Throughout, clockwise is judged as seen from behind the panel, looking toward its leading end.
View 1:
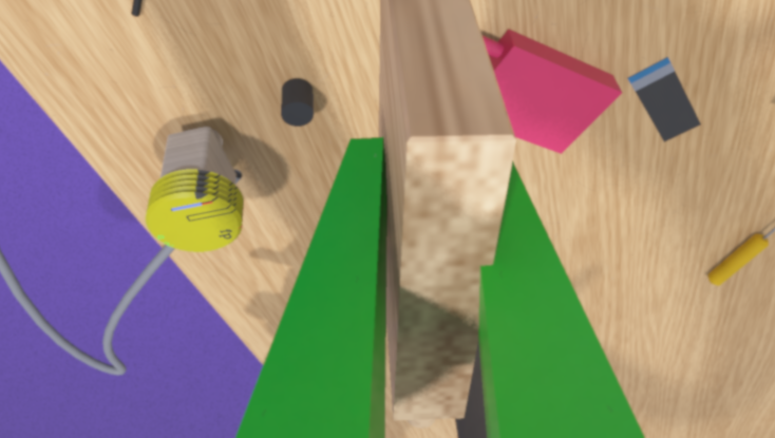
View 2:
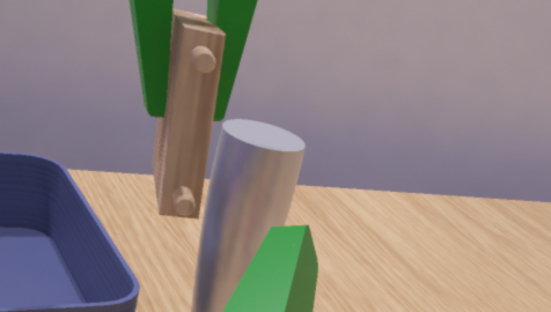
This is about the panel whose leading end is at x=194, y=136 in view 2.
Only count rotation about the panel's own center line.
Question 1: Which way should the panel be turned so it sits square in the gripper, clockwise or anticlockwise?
Clockwise
